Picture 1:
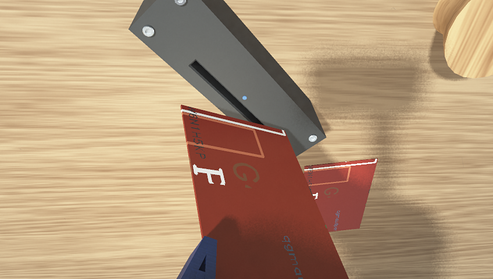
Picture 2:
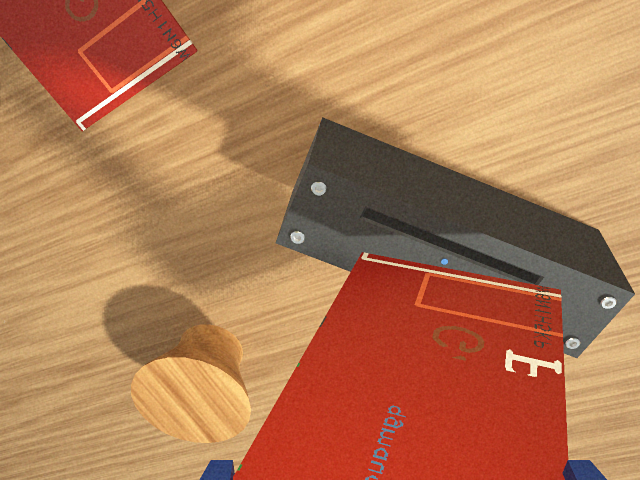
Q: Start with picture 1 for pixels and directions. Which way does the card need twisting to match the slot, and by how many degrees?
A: Clockwise, 21°
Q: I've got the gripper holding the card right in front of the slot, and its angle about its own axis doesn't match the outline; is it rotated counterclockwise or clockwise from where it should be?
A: It's rotated 21° counterclockwise from where it should be.
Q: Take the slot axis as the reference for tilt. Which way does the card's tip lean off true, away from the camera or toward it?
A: Toward
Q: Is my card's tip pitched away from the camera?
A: No.
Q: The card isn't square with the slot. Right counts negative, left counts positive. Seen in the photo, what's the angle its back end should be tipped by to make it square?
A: 8°
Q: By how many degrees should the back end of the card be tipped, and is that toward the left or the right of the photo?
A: 8°, toward the left.
